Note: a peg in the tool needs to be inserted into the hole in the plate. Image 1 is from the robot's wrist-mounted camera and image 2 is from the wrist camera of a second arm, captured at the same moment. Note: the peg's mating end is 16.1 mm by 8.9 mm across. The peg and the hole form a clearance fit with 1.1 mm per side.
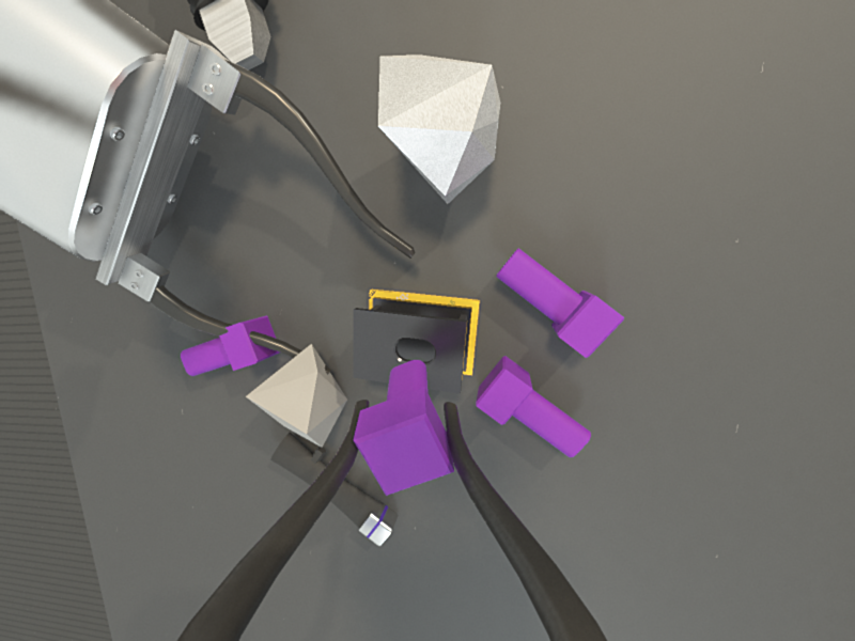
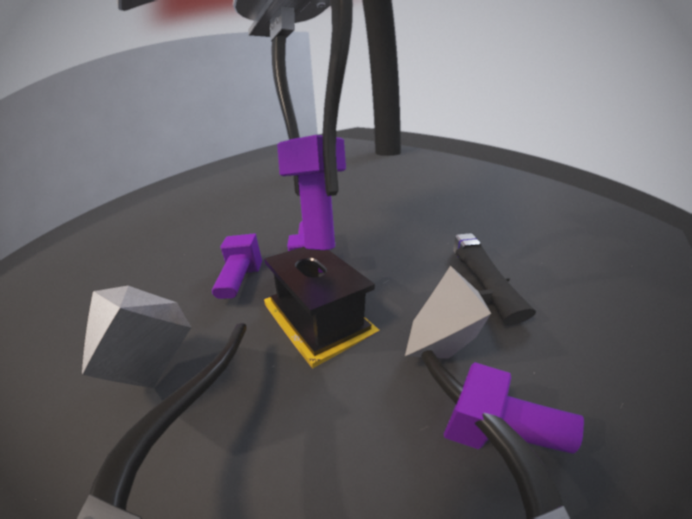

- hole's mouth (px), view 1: [414, 351]
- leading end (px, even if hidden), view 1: [408, 371]
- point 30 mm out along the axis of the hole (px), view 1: [395, 379]
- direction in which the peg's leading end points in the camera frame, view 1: [-0.03, -0.34, 0.94]
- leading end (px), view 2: [320, 247]
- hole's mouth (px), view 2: [310, 267]
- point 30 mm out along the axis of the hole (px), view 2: [307, 210]
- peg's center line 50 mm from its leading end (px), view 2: [311, 144]
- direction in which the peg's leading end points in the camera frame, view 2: [0.07, 0.96, 0.27]
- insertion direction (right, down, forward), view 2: [-0.01, 0.87, 0.49]
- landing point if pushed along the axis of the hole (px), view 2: [320, 264]
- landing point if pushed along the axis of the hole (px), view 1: [413, 363]
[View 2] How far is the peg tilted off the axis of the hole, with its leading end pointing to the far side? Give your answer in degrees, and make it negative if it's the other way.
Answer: -14
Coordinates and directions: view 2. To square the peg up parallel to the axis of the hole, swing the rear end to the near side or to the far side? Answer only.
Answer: near side
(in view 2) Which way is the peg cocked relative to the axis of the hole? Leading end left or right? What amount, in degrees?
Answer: right, 3°
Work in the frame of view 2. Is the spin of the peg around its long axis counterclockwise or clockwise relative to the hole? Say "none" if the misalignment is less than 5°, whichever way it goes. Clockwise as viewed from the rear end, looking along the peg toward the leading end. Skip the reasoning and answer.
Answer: counterclockwise
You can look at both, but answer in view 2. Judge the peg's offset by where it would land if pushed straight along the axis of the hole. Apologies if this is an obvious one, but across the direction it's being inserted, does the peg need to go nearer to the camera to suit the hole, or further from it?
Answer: nearer
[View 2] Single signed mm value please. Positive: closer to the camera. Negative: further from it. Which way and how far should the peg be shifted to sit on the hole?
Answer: 2.5
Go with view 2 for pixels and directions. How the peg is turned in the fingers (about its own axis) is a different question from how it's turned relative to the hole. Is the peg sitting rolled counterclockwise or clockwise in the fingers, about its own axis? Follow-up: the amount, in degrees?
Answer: counterclockwise, 25°
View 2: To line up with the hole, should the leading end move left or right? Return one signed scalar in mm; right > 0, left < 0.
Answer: -5.1
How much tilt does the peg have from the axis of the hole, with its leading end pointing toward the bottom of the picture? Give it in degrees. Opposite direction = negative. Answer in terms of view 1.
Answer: -5
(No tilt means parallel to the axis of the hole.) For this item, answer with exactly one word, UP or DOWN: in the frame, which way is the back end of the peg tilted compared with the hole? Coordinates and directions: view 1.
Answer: DOWN
